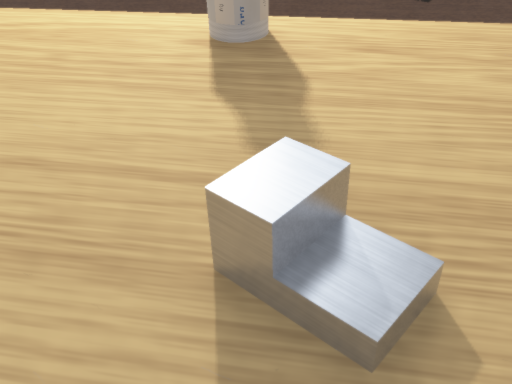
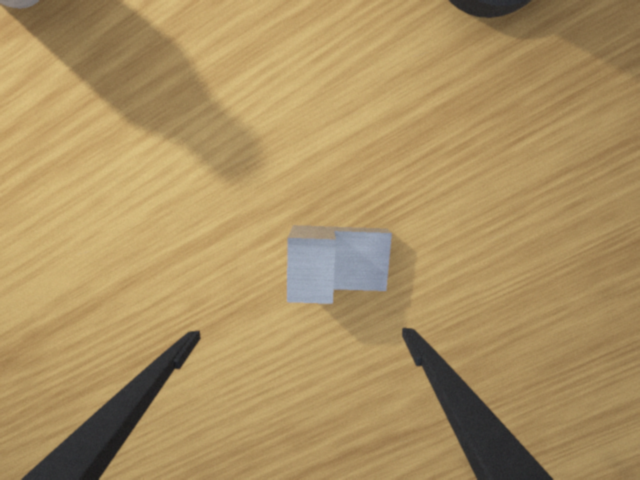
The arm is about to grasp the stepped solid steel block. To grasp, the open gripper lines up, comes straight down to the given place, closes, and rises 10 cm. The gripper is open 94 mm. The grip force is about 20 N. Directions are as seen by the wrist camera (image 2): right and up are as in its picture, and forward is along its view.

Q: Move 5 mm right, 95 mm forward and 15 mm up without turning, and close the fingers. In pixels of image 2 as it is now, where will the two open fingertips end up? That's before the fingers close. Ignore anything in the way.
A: [254, 277] and [375, 275]

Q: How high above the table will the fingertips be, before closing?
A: 21 mm

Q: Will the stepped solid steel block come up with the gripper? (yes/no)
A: yes

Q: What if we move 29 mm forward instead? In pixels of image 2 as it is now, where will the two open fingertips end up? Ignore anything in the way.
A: [221, 318] and [387, 315]

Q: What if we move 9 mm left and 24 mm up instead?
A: [182, 283] and [382, 280]
